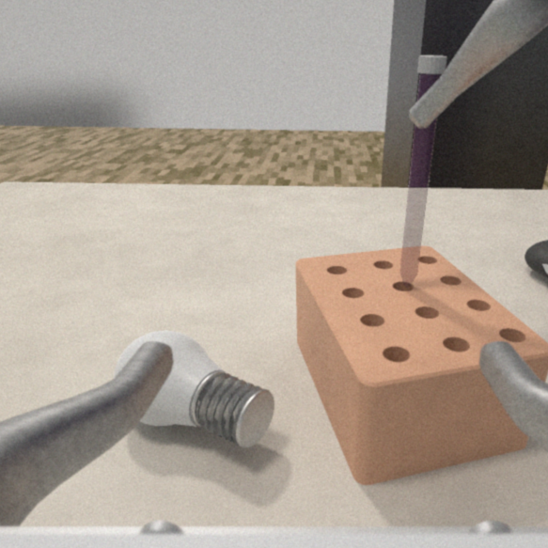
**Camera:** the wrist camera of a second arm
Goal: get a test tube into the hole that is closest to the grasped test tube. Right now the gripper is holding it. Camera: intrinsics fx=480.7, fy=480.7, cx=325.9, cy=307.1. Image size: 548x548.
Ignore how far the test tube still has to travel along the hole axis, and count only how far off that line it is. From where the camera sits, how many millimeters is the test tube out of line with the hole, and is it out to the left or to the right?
1.9 mm, to the right
